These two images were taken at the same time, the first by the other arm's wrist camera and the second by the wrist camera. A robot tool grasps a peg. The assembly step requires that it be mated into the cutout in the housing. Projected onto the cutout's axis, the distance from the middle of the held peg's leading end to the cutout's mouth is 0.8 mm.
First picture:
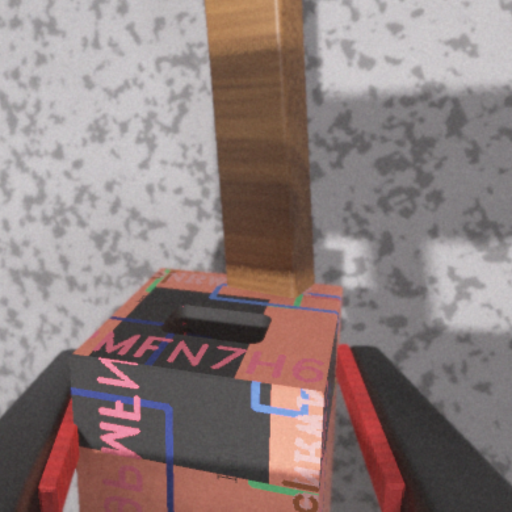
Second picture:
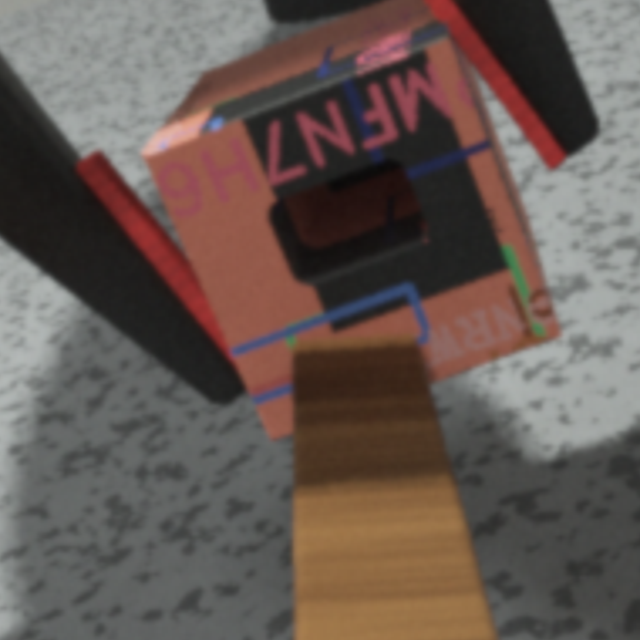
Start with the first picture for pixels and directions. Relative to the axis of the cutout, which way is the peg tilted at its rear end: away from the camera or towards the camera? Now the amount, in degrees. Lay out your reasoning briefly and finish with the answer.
Tip at (270, 283)
30 mm back along its center line: (259, 112)
If it were straight, that would be at (275, 112)
The difference has a component of 0.3 px away from the camera
At about 0.64 px/mm, that's 0.3 / 0.64 = 0.5 mm
Its rear end leans asin(0.5 / 30) = 1° that way, so its tip points towards the camera
Answer: Away, 1 degree

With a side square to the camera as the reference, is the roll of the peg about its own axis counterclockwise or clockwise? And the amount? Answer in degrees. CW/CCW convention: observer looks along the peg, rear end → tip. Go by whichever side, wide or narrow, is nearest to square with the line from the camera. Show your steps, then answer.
Across its tip, its midline runs from (237, 278) to (306, 289)
Square to the camera, that would run from (231, 285) to (310, 281)
So it's rolled about 31° clockwise
Answer: Clockwise, 31 degrees

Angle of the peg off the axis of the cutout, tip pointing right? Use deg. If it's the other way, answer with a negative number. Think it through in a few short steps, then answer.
Tip at (270, 283)
30 mm back along its center line: (259, 112)
If it were straight, that would be at (275, 112)
The difference has a component of 15.4 px left
At about 6.11 px/mm, that's 15.4 / 6.11 = 2.5 mm
Its rear end leans asin(2.5 / 30) = 5° that way, so its tip points right
Answer: +5

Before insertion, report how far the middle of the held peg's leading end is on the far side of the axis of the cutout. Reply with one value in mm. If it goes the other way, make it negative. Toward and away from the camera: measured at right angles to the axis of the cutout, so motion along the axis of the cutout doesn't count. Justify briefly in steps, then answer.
The first picture: tip at (270, 283), cutout at (217, 323)
The second picture: tip at (356, 372), cutout at (348, 223)
Let g be the gap along the axis, d the offset away from the first picture's camera, and s the offset to the right in the first picture
s ≈ 8.7 mm
In the first picture it looks 6.8 mm out along the axis: 0.9 g + 0.44 d - 0.02 s = 6.8
In the second picture it looks 3.3 mm across the axis (right is positive): 0.67 d - 0.74 s = 3.3
Solving: g = 0.6 mm, d = 14.5 mm
Answer: +14.5

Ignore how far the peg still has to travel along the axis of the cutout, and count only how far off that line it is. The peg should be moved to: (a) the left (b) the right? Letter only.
a

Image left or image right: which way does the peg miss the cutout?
Image right

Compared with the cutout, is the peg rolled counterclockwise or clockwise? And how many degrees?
Clockwise, 19 degrees

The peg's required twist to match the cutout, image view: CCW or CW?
CCW
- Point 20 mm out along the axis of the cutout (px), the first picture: (217, 196)
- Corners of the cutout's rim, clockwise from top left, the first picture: (179, 304), (273, 315), (261, 345), (157, 331)
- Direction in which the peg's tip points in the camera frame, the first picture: [0.08, 0.97, 0.22]
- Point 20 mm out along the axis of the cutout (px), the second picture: (340, 279)
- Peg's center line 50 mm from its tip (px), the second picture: (384, 580)
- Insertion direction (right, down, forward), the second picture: [0.00, -0.30, 0.95]
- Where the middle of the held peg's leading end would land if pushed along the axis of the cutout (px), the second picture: (356, 370)
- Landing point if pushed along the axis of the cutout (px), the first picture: (270, 288)
